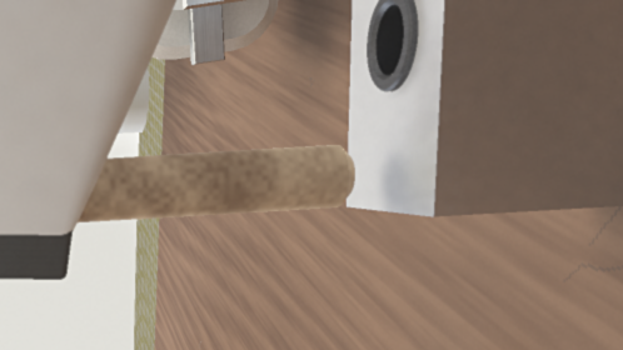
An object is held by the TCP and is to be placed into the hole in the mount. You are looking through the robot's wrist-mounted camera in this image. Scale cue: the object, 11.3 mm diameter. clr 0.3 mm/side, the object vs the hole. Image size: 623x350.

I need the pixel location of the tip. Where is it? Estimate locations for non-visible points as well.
(347, 175)
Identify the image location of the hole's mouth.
(386, 40)
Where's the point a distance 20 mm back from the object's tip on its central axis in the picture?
(238, 182)
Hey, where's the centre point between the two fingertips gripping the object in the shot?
(12, 207)
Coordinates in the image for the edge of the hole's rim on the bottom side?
(384, 75)
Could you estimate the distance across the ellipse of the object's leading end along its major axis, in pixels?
40
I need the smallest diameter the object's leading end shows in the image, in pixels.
16
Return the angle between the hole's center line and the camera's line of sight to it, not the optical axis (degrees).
66
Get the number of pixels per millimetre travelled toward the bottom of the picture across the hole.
6.0
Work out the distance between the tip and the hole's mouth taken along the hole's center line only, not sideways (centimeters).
0.6
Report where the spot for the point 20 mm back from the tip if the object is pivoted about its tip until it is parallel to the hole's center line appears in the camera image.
(238, 181)
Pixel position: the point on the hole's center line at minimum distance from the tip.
(352, 42)
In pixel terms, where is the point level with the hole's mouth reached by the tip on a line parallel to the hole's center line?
(380, 173)
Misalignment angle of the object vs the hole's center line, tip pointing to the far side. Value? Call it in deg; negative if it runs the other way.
-1
